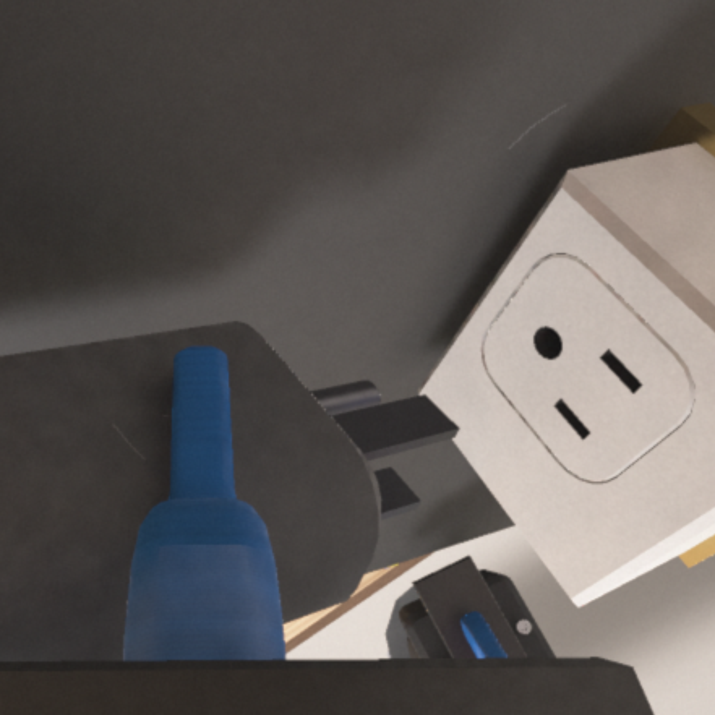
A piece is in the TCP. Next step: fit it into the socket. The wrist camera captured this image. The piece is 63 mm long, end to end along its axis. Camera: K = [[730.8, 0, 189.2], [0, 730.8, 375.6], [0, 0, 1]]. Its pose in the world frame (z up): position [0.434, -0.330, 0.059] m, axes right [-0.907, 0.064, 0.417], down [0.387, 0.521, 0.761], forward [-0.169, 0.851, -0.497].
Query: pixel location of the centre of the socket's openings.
(572, 370)
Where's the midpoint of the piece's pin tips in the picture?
(398, 425)
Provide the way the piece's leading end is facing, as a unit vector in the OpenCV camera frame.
[0.89, -0.16, 0.43]
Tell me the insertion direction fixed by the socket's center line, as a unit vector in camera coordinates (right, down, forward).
[0.90, -0.25, 0.36]
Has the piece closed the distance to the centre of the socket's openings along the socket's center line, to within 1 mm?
No
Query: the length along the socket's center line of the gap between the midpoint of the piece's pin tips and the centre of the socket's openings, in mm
38.4 mm
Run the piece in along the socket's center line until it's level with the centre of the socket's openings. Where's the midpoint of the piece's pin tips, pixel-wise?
(602, 353)
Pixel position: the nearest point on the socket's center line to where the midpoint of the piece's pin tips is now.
(375, 440)
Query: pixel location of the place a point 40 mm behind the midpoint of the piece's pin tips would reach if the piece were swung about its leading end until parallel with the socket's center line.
(109, 526)
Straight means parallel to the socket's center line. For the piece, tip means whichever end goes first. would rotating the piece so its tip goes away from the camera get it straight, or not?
no
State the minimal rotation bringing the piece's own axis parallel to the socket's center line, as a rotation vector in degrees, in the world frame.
[0, -2, 6]
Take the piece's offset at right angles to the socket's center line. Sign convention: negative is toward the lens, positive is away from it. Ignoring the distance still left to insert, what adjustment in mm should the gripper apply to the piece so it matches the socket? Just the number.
6.1
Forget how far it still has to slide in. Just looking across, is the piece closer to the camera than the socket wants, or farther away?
closer
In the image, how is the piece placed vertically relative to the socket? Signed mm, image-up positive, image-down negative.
+0.9 mm
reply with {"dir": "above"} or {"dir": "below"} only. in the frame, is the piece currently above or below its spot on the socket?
{"dir": "above"}
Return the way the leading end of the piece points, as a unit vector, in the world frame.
[-0.94, 0.34, 0.04]
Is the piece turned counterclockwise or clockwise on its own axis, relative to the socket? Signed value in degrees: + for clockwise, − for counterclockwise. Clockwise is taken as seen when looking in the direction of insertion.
-12
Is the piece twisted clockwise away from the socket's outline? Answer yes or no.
No
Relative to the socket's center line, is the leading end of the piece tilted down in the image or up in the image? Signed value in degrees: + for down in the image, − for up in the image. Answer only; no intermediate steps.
4
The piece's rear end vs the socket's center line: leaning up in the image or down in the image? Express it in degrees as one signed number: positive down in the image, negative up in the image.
-4
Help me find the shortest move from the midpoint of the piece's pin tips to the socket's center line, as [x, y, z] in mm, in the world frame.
[1.4, 5.9, -1.5]
